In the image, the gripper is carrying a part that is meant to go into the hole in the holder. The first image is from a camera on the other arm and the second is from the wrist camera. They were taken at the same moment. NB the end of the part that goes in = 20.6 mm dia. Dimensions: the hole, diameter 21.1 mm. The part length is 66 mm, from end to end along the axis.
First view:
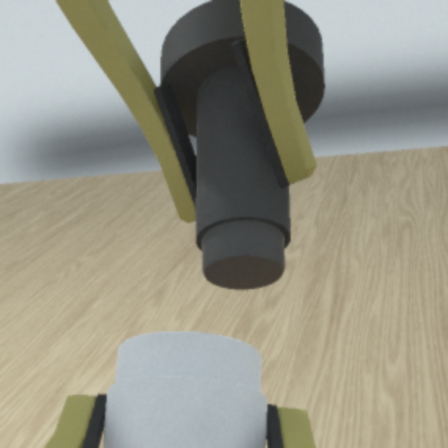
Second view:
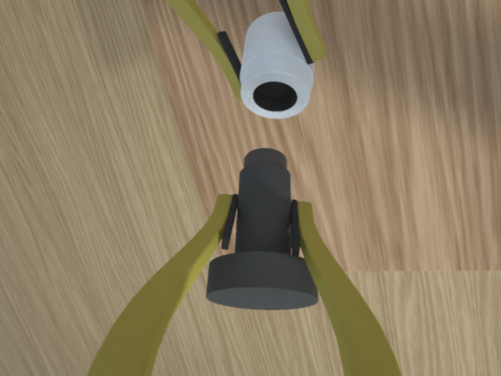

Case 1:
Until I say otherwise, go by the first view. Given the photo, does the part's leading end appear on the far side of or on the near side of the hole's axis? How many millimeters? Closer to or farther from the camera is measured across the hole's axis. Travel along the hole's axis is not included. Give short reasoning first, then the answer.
The first view: tip at (243, 273), hole at (189, 354)
The second view: tip at (265, 159), hole at (274, 97)
Let g be the gap along the axis, d the offset away from the first view's camera, and s the offset to the right in the first view
s ≈ 11.7 mm
In the first view it looks 20.8 mm out along the axis: 0.96 g - 0.29 d + 0.01 s = 20.8
In the second view it looks 29.1 mm out along the axis: 0.75 g + 0.49 d + 0.44 s = 29.1
Solving: g = 24.8 mm, d = 10.9 mm
Answer: 10.9 mm to the far side

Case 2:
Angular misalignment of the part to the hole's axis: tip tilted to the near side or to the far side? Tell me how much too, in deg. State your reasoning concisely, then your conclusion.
Tip at (243, 273)
50 mm back along its center line: (241, 104)
If it were straight, that would be at (250, 99)
The difference has a component of 4.5 px to the far side
At about 2.32 px/mm, that's 4.5 / 2.32 = 1.9 mm
Its tail end leans asin(1.9 / 50) = 2° that way, so its tip points to the near side
Answer: 2° to the near side

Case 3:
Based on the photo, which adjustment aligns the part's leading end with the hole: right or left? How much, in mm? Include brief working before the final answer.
Tip at (243, 273), hole at (189, 354)
Gap along the axis ≈ 24.9 mm
Pushed straight in, it lands at (239, 369)
Its miss has a component of 50.4 px right
Scale that way ≈ 4.29 px/mm
Offset = 50.4 / 4.29 = 11.7 mm
Answer: 11.7 mm left

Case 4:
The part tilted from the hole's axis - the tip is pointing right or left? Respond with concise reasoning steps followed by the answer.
Tip at (243, 273)
50 mm back along its center line: (241, 104)
If it were straight, that would be at (250, 99)
The difference has a component of 8.9 px left
At about 3.75 px/mm, that's 8.9 / 3.75 = 2.4 mm
Its tail end leans asin(2.4 / 50) = 3° that way, so its tip points right
Answer: right
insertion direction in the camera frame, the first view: [-0.07, 0.96, -0.27]
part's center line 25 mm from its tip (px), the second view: (264, 207)
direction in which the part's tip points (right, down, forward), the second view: [0.04, -0.88, 0.47]
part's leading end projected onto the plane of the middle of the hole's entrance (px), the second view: (269, 117)

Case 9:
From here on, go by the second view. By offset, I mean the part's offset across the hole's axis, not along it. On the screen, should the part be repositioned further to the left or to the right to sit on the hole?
It should be repositioned further to the right.

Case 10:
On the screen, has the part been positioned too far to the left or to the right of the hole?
It has been positioned too far to the left.
